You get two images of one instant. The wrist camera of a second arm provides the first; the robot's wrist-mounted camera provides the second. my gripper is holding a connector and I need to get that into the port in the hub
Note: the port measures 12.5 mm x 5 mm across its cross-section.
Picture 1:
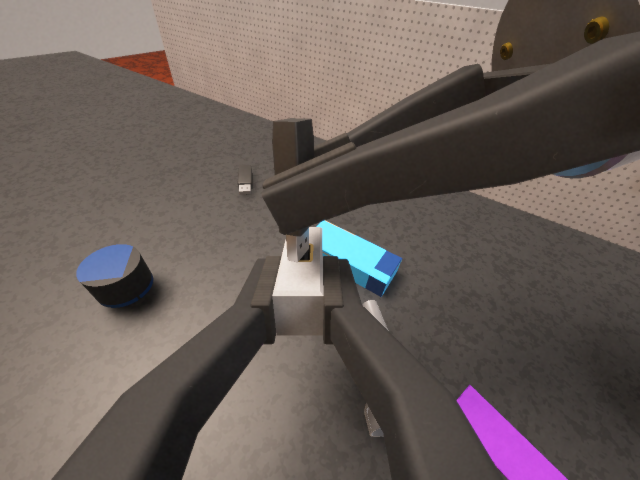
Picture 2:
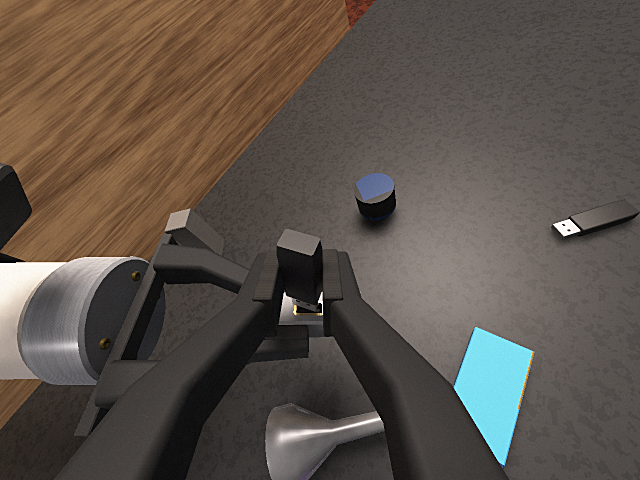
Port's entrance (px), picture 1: [304, 252]
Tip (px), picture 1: [298, 254]
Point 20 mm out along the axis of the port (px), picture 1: [302, 206]
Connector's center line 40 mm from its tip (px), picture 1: [294, 152]
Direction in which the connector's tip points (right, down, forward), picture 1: [0.00, 0.88, 0.47]
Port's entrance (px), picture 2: [309, 308]
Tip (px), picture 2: [305, 303]
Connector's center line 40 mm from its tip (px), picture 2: [300, 257]
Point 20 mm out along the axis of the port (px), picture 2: [307, 288]
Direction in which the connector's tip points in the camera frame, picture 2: [0.01, 0.61, 0.79]
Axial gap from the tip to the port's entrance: 0.2 mm
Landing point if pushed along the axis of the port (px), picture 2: [305, 304]
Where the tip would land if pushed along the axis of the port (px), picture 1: [298, 254]
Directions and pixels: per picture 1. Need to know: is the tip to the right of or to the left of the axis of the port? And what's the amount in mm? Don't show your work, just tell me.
Left, 2.3 mm
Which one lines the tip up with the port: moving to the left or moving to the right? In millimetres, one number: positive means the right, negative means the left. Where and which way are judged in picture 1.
2.3
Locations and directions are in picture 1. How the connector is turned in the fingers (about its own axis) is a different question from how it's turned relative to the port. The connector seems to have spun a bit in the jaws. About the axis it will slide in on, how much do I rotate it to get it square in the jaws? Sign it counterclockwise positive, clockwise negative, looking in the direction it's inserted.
20°
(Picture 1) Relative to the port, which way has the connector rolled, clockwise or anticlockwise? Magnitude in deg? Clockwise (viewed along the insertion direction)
Clockwise, 20°
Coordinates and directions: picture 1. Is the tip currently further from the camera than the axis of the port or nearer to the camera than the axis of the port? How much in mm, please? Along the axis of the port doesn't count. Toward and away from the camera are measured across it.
Nearer, 1.7 mm
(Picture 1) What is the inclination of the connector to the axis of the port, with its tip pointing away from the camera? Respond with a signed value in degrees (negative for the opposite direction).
0
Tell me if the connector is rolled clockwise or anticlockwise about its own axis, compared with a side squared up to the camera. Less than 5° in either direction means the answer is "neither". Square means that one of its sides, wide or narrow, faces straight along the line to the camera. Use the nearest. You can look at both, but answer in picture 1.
Clockwise
